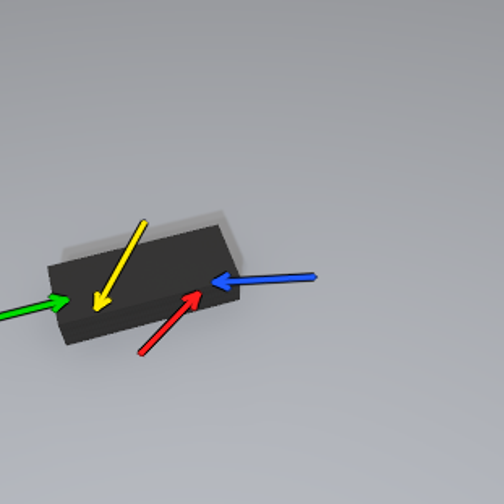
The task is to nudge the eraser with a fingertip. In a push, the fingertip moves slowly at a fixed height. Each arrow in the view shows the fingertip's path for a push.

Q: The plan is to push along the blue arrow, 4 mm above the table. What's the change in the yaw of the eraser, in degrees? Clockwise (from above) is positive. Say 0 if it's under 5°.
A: 0
